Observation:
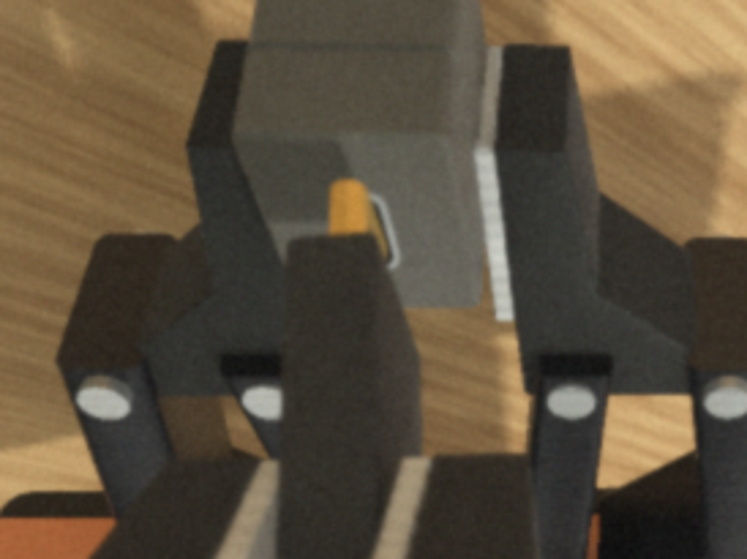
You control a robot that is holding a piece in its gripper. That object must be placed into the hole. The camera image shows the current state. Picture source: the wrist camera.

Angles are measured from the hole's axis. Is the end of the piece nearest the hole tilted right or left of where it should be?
left
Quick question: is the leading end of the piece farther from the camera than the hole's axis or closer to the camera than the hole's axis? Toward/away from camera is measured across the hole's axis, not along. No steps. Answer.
Closer
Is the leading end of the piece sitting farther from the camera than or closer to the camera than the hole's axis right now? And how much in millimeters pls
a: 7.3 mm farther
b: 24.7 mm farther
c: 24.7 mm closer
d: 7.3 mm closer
d
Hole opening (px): (367, 231)
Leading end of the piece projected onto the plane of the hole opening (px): (364, 167)
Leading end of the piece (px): (359, 216)
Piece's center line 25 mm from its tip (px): (357, 537)
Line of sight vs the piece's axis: 51.2 deg
